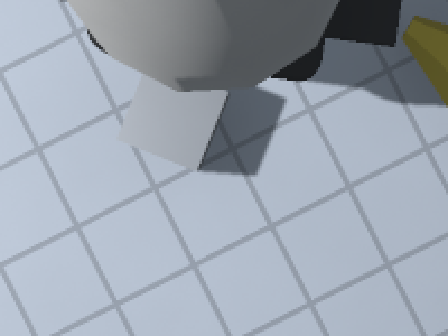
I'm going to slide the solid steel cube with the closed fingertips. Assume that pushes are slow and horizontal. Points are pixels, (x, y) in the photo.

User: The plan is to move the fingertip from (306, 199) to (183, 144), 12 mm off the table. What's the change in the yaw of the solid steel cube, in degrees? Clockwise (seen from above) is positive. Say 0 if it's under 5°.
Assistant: 23
